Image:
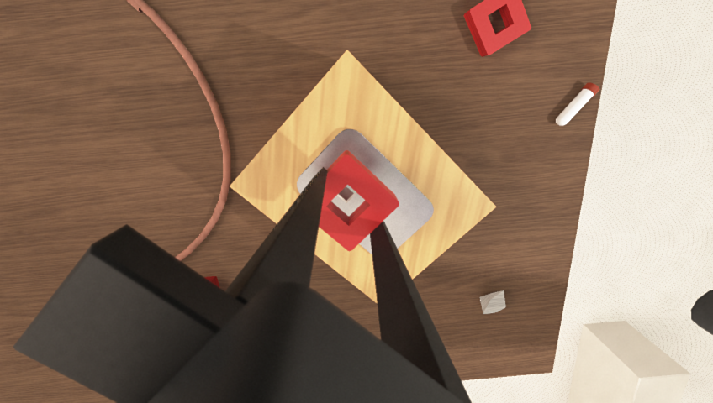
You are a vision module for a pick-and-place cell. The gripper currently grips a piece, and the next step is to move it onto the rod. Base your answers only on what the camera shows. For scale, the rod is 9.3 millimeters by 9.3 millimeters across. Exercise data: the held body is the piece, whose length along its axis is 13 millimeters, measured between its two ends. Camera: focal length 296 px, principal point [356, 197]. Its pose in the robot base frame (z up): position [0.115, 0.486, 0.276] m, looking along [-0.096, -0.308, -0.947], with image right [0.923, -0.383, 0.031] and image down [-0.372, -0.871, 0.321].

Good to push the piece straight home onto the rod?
Yes. It's lined up and straight, so guide it straight on.
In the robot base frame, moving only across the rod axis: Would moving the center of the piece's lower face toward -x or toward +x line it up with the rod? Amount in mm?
-x, 1.4 mm
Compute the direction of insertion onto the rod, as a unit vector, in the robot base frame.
[0.00, 0.00, -1.00]
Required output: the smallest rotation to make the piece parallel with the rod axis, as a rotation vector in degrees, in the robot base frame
[0, 0, 0]
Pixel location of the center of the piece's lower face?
[348, 197]
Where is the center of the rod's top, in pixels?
[346, 193]
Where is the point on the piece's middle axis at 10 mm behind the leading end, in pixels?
[348, 203]
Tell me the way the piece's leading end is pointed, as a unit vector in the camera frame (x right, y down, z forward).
[-0.03, -0.32, 0.95]
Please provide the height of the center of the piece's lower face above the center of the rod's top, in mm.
8.8 mm
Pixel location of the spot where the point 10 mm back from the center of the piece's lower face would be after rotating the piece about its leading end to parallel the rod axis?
[348, 203]
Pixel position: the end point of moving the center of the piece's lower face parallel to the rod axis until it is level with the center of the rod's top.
[348, 192]
